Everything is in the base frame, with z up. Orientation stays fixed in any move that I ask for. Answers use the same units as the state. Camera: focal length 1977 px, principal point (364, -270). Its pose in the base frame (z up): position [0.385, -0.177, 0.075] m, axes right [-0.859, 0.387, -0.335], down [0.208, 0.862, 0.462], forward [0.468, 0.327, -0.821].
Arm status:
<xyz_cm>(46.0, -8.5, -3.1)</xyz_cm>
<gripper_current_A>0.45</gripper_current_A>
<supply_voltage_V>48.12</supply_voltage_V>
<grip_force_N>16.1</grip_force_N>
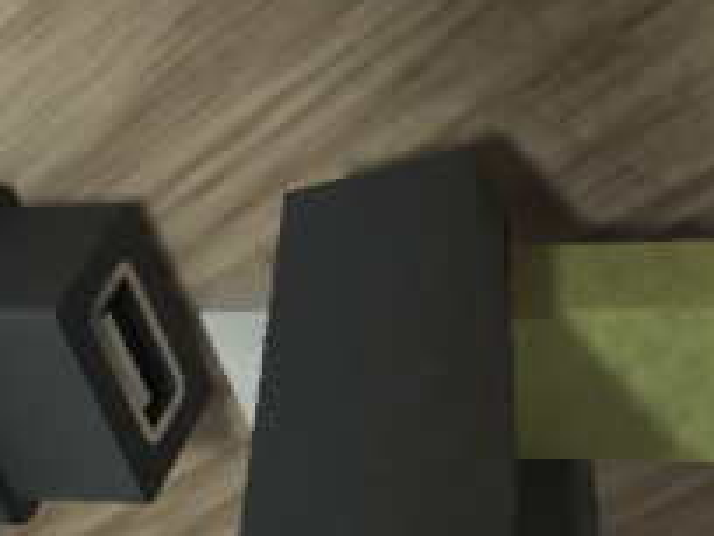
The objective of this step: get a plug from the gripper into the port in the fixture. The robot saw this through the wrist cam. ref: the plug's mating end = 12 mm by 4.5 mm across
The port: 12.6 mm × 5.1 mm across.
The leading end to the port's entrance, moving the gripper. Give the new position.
(47.1, -8.4, -3.3)
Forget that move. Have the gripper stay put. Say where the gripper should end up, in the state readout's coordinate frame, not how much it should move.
(46.0, -8.5, -3.1)
